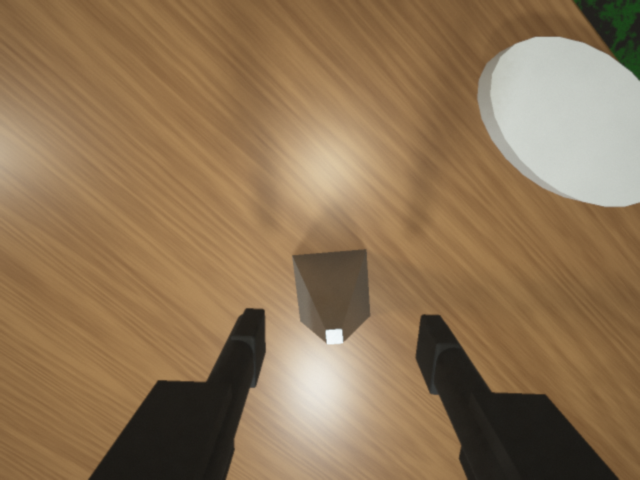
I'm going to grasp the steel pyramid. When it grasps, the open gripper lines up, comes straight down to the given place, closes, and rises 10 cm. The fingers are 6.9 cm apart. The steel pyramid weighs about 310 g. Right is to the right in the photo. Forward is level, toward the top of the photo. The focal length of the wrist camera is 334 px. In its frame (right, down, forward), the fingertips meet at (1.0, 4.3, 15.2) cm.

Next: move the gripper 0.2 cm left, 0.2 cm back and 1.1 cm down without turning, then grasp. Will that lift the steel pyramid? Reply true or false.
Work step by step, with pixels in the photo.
Open fingertips: (265, 322) and (406, 327)
Their height above the table: 3.8 cm
Way in: clear.
The fingers overlap it by 1.5 cm from their tips.
Width at the pads: 1.8 cm
Once gripped, the pads press on it about 20° from head-on.
Weight: about 310 g
Center of mass: (332, 298), 0.1 cm horizontally from the middle of where it's gripped
The pads can hold that.
Answer: true

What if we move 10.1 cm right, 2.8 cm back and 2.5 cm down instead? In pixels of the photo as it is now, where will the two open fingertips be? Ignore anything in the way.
(460, 354) and (587, 358)

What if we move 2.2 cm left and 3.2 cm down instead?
(236, 299) and (361, 303)

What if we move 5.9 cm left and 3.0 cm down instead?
(166, 300) and (293, 305)
